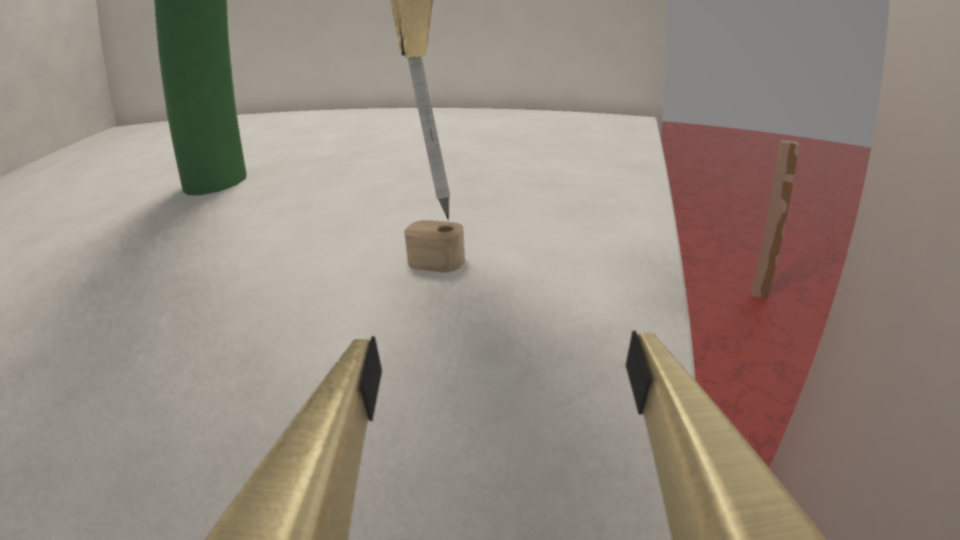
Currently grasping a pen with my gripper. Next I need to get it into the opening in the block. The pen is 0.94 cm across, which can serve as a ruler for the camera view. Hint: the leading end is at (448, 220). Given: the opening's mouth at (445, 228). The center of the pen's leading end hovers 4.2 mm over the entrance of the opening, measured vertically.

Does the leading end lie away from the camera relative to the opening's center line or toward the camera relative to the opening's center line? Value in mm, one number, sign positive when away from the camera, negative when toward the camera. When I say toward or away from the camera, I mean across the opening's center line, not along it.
3.4
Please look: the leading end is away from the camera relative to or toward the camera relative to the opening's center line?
Away
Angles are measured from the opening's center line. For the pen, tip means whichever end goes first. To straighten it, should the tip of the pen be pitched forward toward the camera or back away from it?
The tip should be pitched back away from the camera.
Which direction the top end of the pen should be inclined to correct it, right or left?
It should be inclined to the right.
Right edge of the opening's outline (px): (452, 227)
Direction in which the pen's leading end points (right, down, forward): [0.20, 0.97, 0.16]
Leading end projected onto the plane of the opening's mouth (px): (448, 226)
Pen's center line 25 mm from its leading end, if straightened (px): (446, 183)
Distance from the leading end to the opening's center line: 4.2 mm
